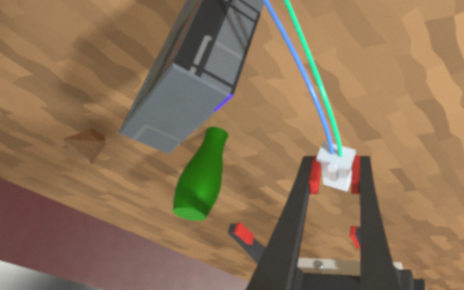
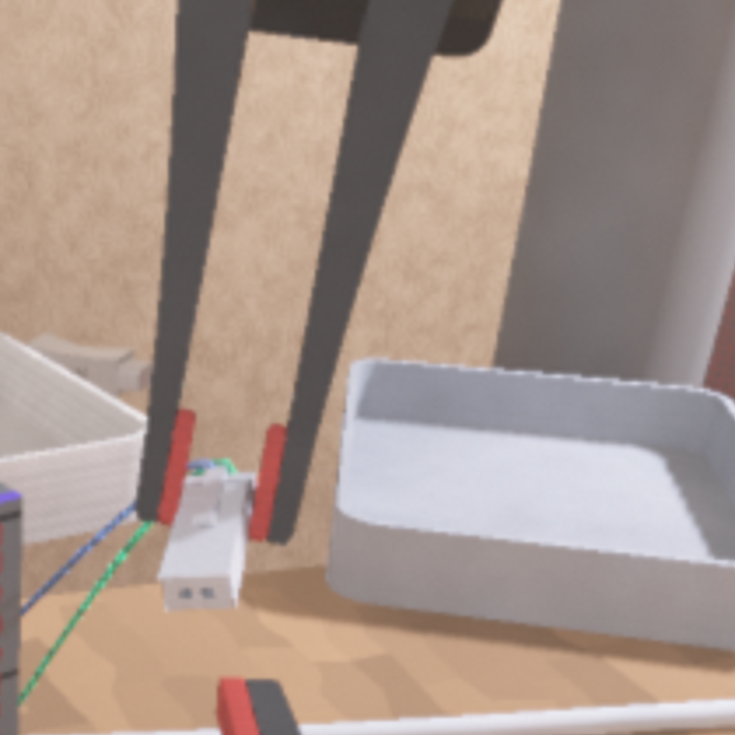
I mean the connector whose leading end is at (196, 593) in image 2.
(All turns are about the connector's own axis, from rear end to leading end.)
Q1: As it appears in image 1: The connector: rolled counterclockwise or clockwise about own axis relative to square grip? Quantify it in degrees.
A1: clockwise, 16.6°
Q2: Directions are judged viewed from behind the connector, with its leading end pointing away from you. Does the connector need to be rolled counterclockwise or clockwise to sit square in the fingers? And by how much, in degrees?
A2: counterclockwise, 16.6°
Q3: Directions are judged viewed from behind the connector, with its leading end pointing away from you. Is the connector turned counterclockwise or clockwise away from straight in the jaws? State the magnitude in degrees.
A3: clockwise, 16.6°
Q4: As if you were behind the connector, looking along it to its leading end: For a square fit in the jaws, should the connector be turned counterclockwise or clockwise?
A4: counterclockwise
